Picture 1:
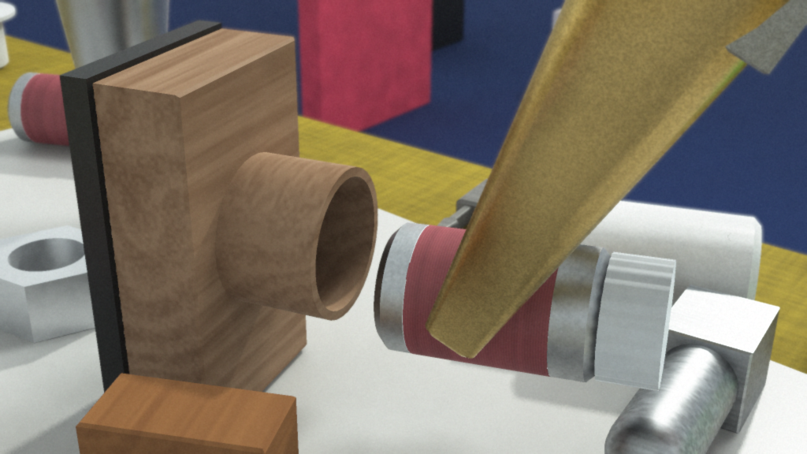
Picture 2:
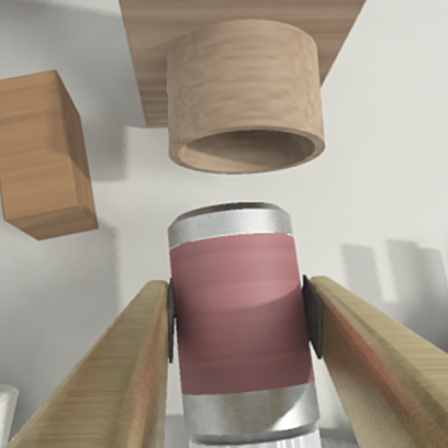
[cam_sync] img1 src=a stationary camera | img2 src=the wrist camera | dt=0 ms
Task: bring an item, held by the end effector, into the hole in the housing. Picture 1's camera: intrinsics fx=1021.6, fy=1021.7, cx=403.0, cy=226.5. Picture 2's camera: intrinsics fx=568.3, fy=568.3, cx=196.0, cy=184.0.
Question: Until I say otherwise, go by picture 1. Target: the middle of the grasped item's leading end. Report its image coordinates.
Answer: [392, 284]
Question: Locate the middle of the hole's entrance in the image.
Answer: [346, 244]
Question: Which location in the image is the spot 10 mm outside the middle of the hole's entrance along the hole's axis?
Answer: [389, 252]
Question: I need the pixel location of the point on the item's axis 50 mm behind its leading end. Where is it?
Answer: [632, 320]
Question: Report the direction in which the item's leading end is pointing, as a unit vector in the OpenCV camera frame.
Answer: [-0.95, -0.12, 0.29]
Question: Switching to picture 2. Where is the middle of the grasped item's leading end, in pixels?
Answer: [227, 215]
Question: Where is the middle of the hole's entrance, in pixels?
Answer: [246, 153]
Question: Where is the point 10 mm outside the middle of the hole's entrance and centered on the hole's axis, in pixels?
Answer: [248, 198]
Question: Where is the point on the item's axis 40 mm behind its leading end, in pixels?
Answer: [250, 408]
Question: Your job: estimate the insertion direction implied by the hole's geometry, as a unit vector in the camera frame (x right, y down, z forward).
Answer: [-0.03, -0.97, 0.25]
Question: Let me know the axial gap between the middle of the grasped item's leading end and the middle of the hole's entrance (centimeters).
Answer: 1.25 cm
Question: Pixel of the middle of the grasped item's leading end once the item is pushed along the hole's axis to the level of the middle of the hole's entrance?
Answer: [225, 160]
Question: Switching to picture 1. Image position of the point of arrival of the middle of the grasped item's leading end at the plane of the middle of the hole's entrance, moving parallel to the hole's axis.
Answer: [338, 273]
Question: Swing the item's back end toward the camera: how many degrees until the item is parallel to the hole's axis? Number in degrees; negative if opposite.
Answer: 3
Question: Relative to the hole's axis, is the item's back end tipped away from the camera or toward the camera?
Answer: Away
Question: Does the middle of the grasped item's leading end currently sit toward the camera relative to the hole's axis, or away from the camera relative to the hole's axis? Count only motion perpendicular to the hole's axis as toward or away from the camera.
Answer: Toward
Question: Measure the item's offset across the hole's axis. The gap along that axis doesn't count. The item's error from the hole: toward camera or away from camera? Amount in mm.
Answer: Toward camera, 1.1 mm.
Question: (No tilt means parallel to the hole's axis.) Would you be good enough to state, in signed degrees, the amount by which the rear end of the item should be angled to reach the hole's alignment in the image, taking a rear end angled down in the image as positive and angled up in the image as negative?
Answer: +3°
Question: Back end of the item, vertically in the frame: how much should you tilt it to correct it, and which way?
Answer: 3°, down
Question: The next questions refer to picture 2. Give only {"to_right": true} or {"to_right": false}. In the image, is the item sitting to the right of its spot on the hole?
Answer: {"to_right": false}
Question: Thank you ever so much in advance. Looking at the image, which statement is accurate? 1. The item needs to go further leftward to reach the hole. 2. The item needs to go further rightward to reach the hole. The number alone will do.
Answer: 2
